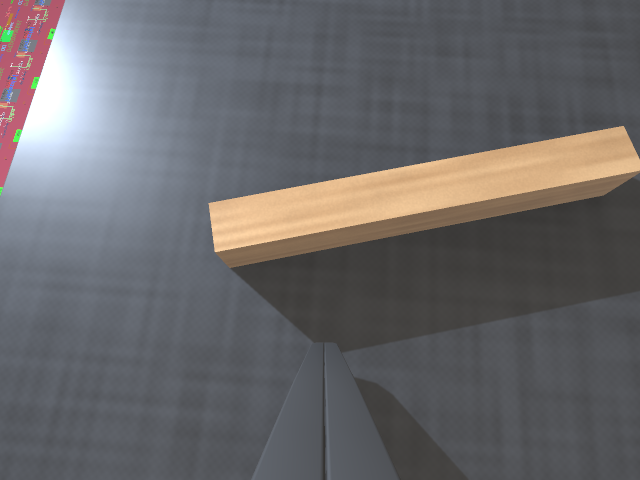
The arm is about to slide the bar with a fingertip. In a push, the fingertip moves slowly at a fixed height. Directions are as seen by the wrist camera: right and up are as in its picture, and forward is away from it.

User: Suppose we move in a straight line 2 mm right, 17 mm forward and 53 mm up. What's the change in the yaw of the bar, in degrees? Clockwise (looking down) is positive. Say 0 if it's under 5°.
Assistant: 17

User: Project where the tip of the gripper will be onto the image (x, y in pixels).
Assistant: (328, 189)

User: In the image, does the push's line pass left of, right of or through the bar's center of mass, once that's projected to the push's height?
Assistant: Left of it
